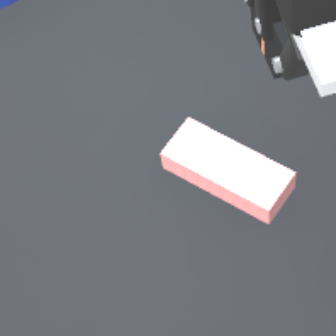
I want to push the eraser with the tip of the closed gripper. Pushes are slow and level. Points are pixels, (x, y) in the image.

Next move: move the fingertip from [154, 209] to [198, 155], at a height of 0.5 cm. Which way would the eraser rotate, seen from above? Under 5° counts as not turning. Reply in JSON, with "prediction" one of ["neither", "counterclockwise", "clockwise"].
{"prediction": "clockwise"}

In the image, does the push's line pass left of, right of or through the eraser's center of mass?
Left of it
